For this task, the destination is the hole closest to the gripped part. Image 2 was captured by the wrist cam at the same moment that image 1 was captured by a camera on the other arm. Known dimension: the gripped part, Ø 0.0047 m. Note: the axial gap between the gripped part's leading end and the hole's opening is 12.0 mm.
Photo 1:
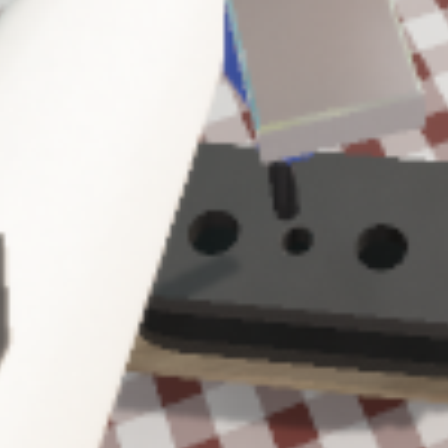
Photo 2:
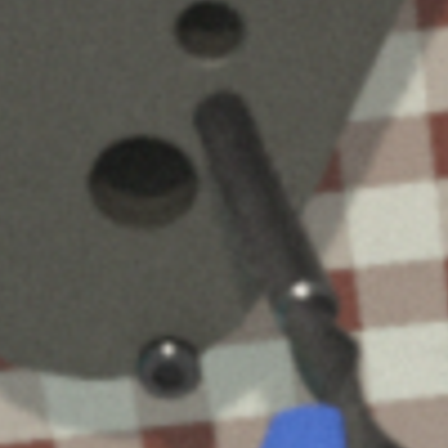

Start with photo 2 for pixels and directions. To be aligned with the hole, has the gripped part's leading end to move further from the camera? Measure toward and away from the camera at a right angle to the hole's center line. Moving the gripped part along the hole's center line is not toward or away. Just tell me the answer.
no
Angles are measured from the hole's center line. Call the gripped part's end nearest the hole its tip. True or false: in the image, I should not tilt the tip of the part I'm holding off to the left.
True
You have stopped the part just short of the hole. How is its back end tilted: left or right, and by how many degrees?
Right, 13°
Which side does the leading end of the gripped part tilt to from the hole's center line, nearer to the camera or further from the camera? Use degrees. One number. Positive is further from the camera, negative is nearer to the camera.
-1
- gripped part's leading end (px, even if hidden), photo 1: (287, 209)
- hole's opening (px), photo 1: (297, 239)
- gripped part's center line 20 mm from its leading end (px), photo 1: (281, 168)
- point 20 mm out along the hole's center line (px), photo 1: (287, 179)
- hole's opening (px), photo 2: (209, 33)
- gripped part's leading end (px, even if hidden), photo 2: (219, 113)
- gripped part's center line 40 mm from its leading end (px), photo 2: (361, 429)
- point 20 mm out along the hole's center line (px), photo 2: (208, 153)
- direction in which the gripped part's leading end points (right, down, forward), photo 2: [-0.23, -0.37, 0.90]
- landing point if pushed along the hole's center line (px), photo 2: (219, 43)
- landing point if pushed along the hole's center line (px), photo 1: (292, 244)
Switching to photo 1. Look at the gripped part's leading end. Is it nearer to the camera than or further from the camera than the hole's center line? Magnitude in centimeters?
nearer, 0.09 cm
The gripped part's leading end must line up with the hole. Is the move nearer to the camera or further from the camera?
further
